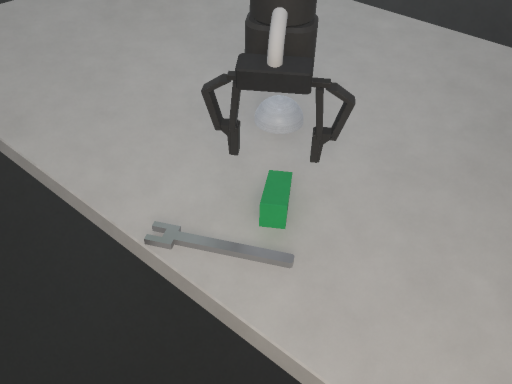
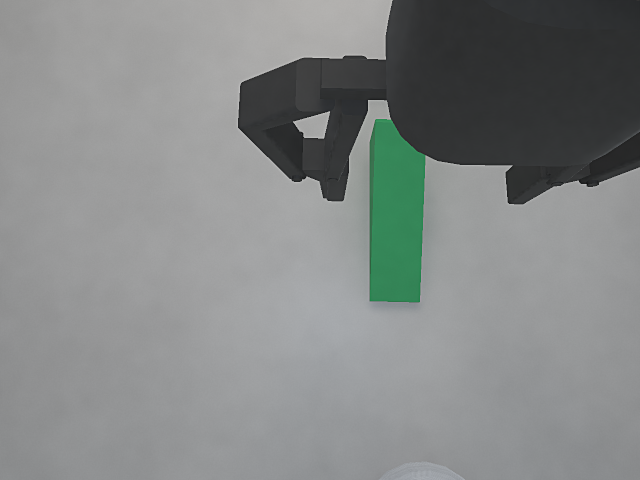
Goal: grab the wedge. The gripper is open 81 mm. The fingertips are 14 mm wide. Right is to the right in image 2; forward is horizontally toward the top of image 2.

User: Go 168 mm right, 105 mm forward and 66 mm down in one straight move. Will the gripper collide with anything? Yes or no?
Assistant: Yes
